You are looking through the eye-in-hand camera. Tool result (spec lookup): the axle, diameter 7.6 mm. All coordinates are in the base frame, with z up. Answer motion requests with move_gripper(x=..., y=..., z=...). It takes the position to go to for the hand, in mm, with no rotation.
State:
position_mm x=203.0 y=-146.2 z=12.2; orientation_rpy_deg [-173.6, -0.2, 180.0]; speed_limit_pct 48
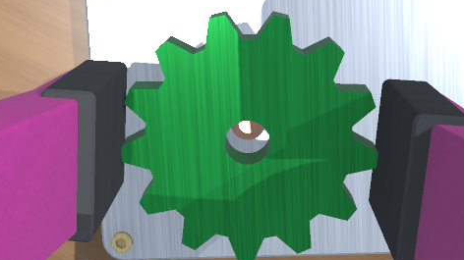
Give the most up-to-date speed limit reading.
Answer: 48%
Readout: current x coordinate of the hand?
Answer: 203.0 mm
